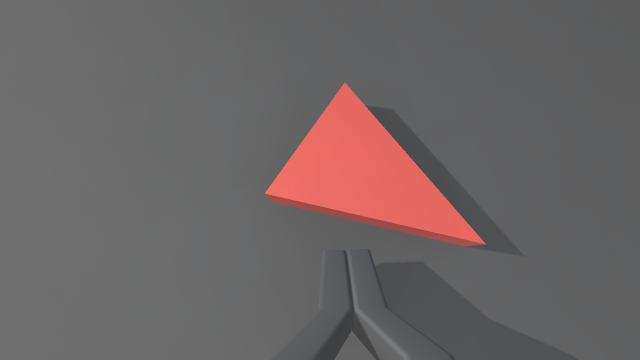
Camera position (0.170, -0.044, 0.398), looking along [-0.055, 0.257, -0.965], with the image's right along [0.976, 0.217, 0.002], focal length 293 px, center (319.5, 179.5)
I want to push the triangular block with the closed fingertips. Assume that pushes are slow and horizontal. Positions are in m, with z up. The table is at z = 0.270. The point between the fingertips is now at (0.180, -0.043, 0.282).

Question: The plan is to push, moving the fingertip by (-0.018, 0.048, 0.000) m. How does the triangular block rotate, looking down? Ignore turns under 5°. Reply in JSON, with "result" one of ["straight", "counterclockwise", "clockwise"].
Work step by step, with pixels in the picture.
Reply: The push goes from (345, 262) to (326, 140).
In the picture, it goes mostly up.
The center of mass is at (359, 174).
The push's line passes left of the center of mass.
Pushing up, left of the center of mass, turns it clockwise.
Answer: {"result": "clockwise"}
